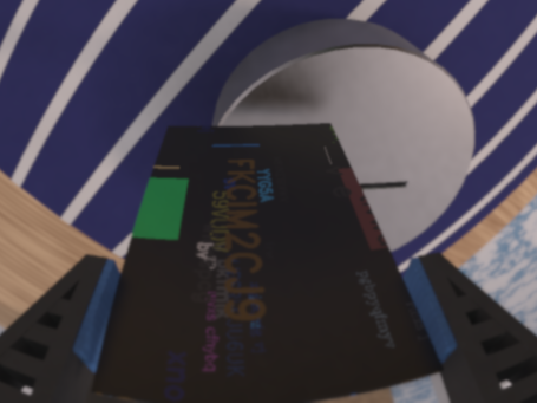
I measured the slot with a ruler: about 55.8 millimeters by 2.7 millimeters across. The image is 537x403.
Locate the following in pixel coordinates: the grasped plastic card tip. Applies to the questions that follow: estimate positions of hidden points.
(249, 126)
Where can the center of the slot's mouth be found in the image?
(343, 187)
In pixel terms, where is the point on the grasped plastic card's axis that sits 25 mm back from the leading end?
(252, 172)
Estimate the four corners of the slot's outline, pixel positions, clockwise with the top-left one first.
(273, 184), (407, 181), (405, 186), (273, 190)
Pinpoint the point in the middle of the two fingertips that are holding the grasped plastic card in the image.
(263, 283)
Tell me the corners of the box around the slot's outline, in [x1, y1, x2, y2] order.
[273, 181, 407, 190]
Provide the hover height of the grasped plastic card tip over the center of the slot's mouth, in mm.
6.4
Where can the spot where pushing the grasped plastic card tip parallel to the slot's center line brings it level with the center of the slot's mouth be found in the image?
(249, 117)
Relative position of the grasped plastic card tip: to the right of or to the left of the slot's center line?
Left
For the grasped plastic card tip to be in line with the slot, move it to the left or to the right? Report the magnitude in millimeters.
28.6 mm right
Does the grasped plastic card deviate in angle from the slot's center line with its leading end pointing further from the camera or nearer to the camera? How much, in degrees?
0 degrees
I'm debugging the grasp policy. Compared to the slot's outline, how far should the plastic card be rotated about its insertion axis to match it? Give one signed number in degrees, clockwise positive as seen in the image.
3°
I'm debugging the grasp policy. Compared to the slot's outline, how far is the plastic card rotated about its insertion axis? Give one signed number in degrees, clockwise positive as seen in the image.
-3°
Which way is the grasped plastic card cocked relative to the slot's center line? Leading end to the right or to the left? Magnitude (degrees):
2 degrees left
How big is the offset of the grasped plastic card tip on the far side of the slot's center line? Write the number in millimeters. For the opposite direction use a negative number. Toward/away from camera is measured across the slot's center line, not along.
-40.3
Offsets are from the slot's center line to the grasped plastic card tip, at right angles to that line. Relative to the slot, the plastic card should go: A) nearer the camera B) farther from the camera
B
